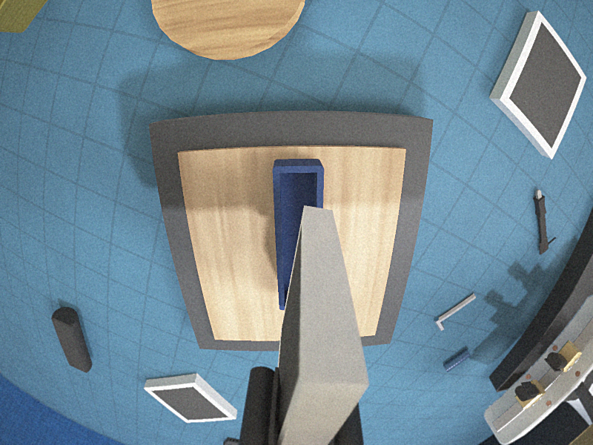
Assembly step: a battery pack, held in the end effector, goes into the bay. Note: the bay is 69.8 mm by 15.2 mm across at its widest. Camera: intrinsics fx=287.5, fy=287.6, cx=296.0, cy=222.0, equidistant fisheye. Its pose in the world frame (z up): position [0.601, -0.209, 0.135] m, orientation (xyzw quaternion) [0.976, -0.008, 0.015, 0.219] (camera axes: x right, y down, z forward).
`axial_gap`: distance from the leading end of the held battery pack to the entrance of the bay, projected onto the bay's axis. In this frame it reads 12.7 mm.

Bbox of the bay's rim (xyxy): [279, 172, 317, 306]
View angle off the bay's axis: 30°
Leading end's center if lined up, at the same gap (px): [300, 263]
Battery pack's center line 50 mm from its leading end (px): [303, 376]
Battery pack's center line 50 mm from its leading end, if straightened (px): [312, 375]
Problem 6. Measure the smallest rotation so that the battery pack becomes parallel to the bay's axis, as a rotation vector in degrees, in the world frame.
[0, 3, 0]
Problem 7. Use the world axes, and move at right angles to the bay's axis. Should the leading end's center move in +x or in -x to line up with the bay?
-x
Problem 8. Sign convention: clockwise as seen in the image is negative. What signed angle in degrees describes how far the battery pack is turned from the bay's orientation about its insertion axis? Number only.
-10
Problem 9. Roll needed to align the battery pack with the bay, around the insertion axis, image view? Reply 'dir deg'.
ccw 10
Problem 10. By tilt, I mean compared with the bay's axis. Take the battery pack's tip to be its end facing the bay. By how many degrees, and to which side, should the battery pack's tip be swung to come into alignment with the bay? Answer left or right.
3 degrees, left
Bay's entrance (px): [298, 248]
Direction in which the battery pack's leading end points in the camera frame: [0.02, -0.43, 0.90]
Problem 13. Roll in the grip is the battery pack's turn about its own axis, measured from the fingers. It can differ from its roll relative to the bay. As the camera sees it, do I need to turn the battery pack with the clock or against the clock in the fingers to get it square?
against
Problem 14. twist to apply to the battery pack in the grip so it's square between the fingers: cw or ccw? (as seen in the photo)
ccw
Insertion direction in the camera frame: [-0.03, -0.43, 0.90]
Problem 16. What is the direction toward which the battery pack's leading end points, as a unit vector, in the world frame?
[0.05, 0.00, -1.00]
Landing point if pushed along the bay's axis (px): [302, 261]
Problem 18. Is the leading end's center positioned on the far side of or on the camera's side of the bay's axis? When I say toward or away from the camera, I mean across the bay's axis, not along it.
Far side
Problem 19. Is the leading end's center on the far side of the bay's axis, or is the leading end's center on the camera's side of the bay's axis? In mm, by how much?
Far side, 7.3 mm
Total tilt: 3°
